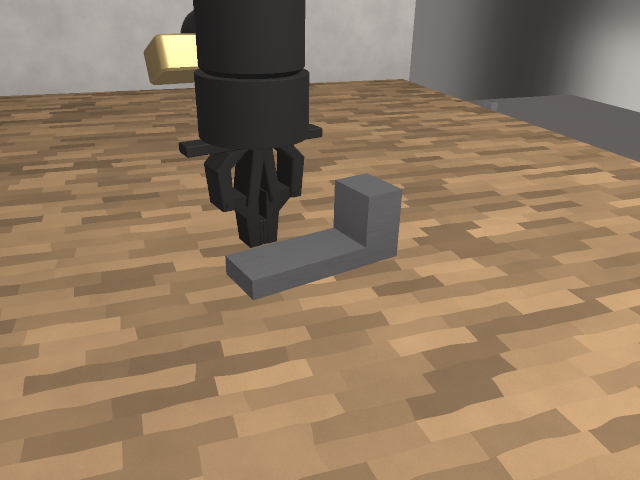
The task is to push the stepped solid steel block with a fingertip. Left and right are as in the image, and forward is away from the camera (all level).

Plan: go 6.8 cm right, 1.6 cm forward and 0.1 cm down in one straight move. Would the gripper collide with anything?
Yes.
